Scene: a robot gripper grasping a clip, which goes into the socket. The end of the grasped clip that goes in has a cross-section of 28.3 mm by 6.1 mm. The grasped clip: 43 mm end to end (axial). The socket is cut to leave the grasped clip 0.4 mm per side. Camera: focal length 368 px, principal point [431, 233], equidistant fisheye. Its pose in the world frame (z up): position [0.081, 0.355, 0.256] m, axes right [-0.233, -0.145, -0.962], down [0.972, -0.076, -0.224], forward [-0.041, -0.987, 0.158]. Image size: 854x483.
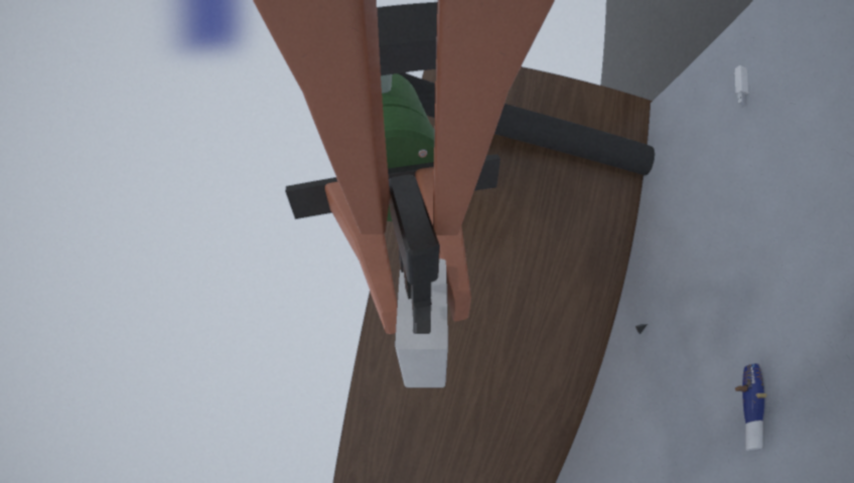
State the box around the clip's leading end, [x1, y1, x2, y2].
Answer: [399, 264, 431, 323]
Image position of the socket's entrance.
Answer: [422, 301]
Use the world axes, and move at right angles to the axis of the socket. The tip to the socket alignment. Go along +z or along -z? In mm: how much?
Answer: 2.0 mm -z
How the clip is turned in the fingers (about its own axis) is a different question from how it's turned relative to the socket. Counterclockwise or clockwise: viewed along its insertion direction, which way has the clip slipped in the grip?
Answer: It has slipped counterclockwise in the grip.
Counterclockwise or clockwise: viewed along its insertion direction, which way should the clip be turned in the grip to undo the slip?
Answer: It should be turned clockwise in the grip.
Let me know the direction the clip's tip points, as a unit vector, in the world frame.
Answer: [0.63, -0.78, -0.02]
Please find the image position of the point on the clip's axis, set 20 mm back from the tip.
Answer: [413, 258]
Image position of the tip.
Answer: [414, 292]
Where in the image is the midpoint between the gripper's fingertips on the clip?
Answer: [410, 215]
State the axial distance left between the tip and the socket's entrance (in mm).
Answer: 9.0
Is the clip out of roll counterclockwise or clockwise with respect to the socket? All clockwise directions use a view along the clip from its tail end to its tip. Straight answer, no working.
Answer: Counterclockwise
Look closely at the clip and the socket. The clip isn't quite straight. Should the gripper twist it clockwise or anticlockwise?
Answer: clockwise
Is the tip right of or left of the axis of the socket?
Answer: Left
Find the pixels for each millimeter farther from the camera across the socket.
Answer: 2.2
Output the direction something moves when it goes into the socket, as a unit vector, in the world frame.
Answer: [0.61, -0.79, -0.04]
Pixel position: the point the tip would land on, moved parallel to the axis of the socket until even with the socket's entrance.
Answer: [415, 304]
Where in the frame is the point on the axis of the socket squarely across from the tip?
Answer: [421, 288]
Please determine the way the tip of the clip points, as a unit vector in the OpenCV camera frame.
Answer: [-0.01, 0.67, 0.74]
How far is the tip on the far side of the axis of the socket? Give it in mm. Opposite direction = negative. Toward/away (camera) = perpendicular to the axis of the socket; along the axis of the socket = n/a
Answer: -1.5
